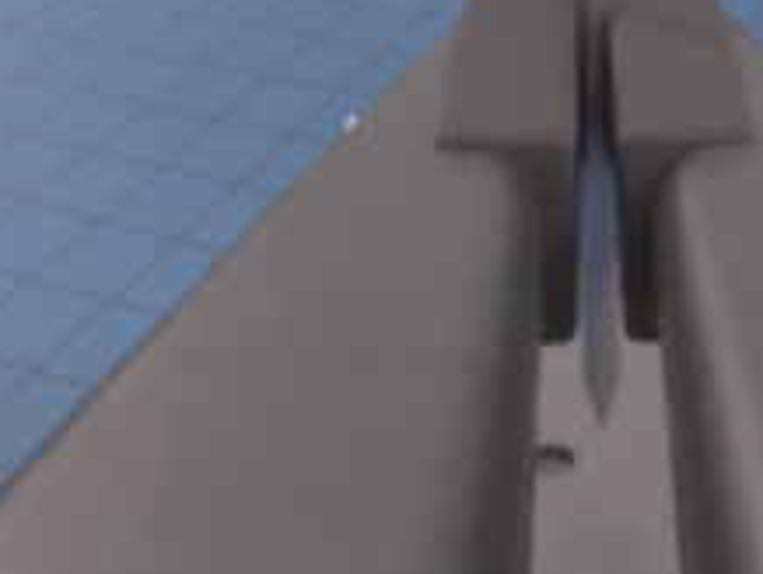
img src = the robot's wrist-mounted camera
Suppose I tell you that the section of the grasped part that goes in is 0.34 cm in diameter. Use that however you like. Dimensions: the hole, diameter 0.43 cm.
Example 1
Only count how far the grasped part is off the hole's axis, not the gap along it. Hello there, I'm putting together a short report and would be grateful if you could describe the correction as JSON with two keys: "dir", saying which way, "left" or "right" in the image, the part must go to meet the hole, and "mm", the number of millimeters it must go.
{"dir": "left", "mm": 4}
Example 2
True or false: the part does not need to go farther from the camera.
False
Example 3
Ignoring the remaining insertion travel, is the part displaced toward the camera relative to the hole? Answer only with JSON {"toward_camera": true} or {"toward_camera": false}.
{"toward_camera": true}
